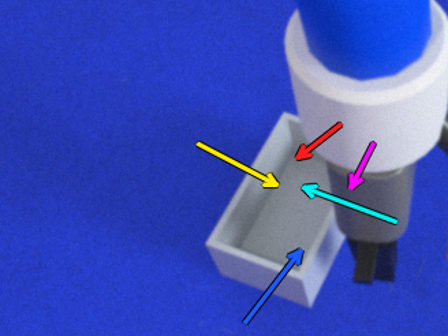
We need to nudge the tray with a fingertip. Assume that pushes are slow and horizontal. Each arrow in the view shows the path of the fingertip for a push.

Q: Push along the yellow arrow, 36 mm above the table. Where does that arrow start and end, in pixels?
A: From (198, 144) to (276, 184)

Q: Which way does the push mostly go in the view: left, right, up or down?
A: right

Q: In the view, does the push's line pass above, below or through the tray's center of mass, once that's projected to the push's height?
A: Through it

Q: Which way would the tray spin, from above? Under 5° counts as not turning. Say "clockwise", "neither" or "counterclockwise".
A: neither
